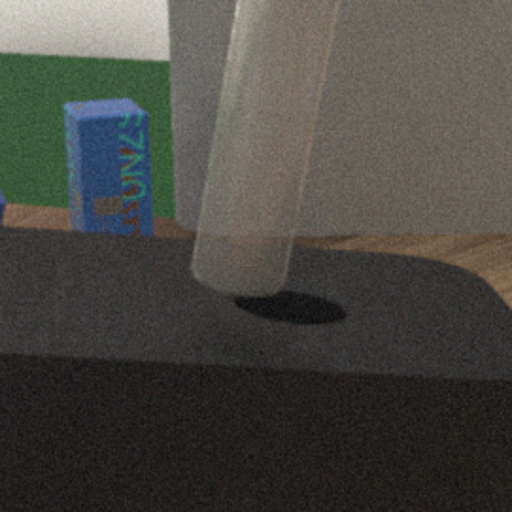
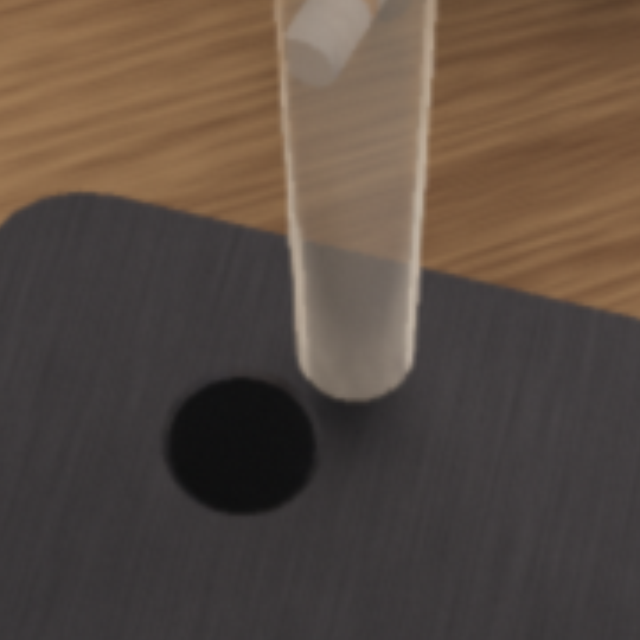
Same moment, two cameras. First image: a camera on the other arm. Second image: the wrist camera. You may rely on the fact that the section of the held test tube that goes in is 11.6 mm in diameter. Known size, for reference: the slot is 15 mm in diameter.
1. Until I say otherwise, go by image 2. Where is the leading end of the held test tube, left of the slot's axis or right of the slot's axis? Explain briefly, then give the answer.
Tip at [355, 351], slot at [242, 441]
Gap along the axis ≈ 5.6 mm
Pushed straight in, it lands at [351, 376]
Its miss has a component of 102.7 px right
Scale that way ≈ 9.82 px/mm
Offset = 102.7 / 9.82 = 10.5 mm
Final answer: right

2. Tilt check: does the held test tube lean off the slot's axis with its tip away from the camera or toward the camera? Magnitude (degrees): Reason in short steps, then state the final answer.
If it were straight, the held test tube would be seen about 27° from end-on
It's seen about 27° from end-on
Its rear end leans 27 - 27 = 0°
Final answer: 0°

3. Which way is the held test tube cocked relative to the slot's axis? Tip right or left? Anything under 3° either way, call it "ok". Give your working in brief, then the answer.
Tip at [355, 351]
50 mm back along its center line: [355, 43]
If it were straight, that would be at [402, 47]
The difference has a component of 47.1 px left
At about 13.34 px/mm, that's 47.1 / 13.34 = 3.5 mm
Its rear end leans asin(3.5 / 50) = 4° that way, so its tip points right
Final answer: right

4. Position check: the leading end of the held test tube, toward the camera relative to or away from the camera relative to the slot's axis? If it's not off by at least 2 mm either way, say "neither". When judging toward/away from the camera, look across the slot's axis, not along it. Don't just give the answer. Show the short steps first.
Image 2: tip at [355, 351], slot at [242, 441]
Image 1: tip at [236, 282], slot at [291, 303]
Let g be the gap along the axis, d the offset away from image 2's camera, and s the offset to the right in image 2
s ≈ 10.5 mm
In image 2 it looks 9.3 mm out along the axis: 0.41 g + 0.91 d - 0.06 s = 9.3
In image 1 it looks 1.8 mm out along the axis: 0.95 g - 0.29 d - 0.1 s = 1.8
Solving: g = 5.6 mm, d = 8.4 mm
Final answer: away
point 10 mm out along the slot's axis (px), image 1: [300, 230]
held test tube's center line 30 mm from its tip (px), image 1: [280, 41]
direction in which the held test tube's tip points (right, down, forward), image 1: [-0.18, 0.94, 0.30]
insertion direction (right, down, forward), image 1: [-0.11, 0.94, 0.32]
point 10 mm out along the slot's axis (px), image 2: [243, 398]
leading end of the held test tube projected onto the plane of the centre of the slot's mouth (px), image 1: [231, 324]
